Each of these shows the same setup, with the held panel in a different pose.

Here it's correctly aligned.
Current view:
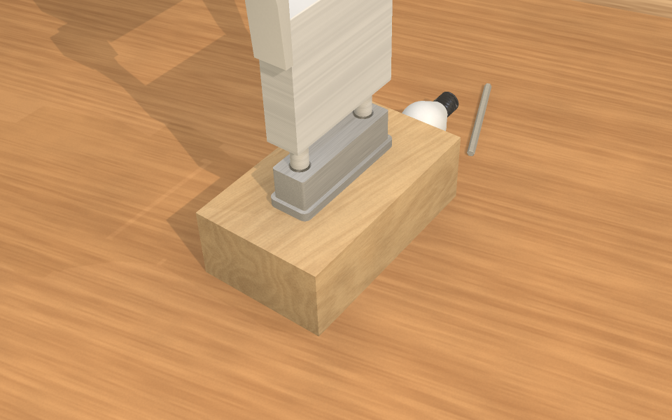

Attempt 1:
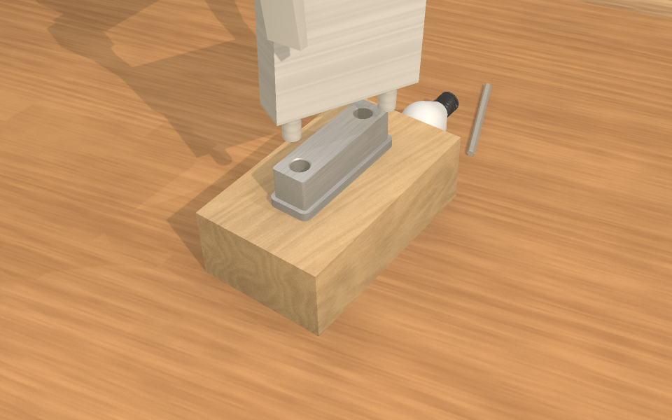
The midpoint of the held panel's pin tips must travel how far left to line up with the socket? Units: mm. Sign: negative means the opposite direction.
3.5
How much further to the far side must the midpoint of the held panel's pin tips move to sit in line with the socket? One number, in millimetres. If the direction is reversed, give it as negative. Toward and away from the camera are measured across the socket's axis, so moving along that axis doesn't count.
2.7
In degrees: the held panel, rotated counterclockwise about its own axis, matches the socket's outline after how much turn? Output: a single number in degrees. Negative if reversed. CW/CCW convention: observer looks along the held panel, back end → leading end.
25
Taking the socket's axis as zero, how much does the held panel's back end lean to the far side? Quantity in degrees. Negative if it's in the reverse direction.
-2
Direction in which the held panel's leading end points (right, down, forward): [-0.02, 0.72, 0.69]
